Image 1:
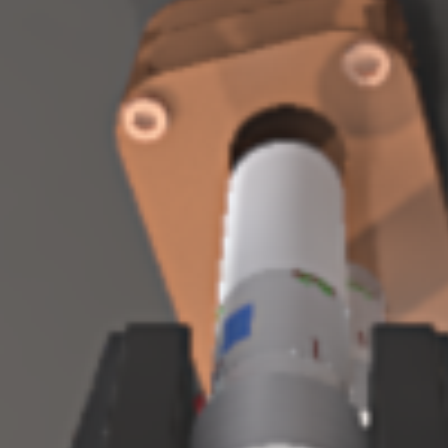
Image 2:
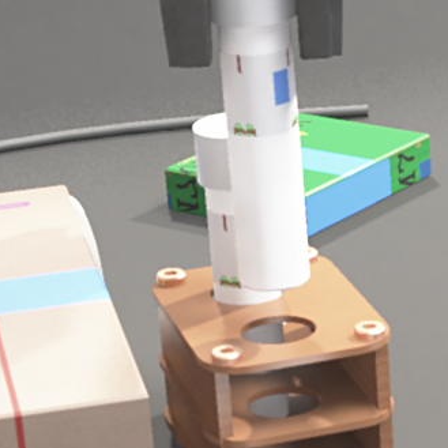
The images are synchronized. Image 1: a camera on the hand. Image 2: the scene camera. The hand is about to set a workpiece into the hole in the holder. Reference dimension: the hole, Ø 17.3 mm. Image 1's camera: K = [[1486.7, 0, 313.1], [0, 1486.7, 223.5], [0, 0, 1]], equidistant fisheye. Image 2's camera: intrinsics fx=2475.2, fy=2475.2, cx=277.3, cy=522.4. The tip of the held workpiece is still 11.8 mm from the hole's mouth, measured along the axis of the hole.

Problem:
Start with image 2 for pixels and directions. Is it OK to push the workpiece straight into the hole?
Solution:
Yes. It's lined up and straight, so guide it straight in.
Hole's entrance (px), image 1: x=287, y=158
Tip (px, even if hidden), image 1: x=286, y=191
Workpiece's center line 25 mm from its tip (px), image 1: x=283, y=281
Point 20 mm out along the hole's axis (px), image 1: x=285, y=221
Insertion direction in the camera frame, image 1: [0.00, -0.46, 0.89]
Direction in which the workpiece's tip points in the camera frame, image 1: [-0.01, -0.46, 0.89]
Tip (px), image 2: x=274, y=281
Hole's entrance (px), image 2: x=278, y=329
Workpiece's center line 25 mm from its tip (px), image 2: x=265, y=172
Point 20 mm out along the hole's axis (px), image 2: x=271, y=245
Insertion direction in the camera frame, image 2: [0.07, 0.89, 0.44]
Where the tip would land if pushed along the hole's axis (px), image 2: x=278, y=330
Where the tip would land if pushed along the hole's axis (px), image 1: x=287, y=155
